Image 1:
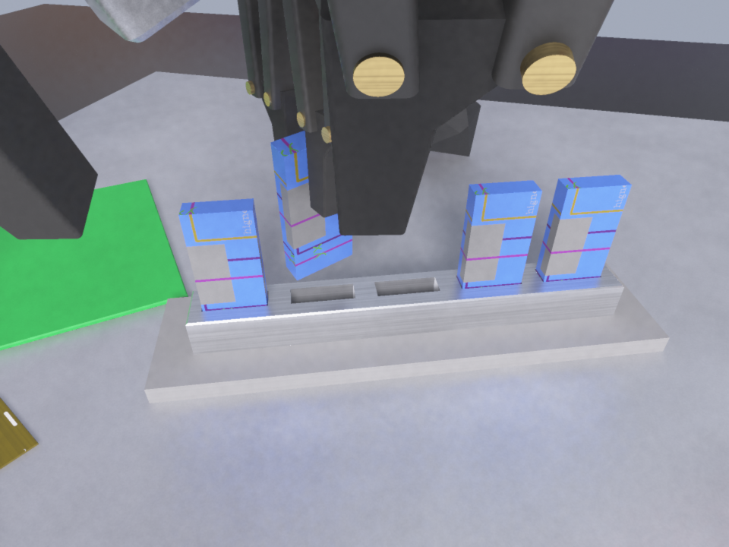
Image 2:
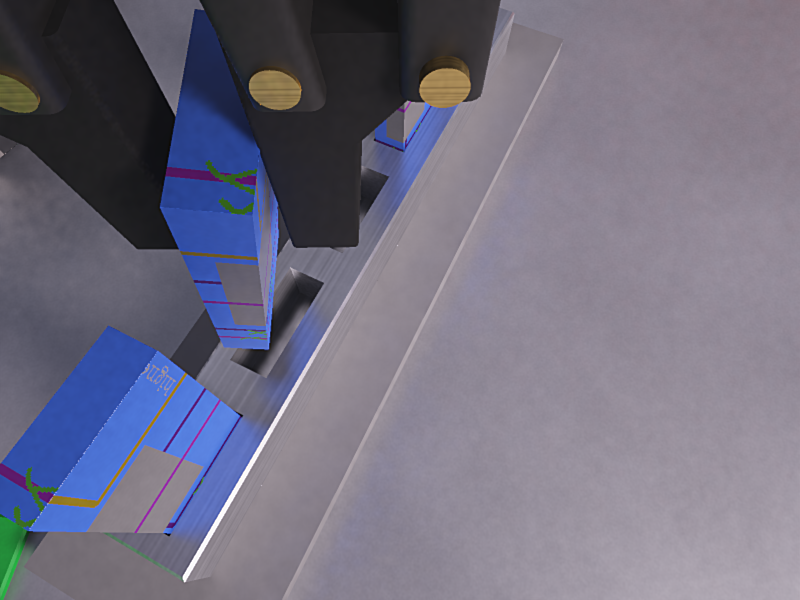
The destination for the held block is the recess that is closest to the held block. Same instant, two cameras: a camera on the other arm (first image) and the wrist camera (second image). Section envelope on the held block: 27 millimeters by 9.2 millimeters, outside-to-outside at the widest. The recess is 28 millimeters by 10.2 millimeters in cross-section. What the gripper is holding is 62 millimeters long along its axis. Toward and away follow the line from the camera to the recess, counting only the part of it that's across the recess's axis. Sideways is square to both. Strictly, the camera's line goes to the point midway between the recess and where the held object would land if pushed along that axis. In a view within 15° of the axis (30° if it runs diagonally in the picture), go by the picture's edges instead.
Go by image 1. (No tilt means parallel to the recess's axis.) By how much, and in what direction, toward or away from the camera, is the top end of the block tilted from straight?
12° toward the camera
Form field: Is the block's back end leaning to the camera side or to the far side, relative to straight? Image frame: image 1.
The back end leans 12° to the camera side.
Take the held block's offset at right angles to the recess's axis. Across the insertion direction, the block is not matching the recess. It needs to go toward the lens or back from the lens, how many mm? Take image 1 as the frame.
Toward the lens, 3 mm.
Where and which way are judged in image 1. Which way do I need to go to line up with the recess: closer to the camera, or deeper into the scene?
Closer to the camera.
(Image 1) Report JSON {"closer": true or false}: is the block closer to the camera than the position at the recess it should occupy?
{"closer": false}
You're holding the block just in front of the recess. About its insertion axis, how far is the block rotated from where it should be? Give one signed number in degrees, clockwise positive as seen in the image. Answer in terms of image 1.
-27°
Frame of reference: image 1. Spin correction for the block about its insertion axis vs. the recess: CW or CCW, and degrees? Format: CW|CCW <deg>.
CW 27
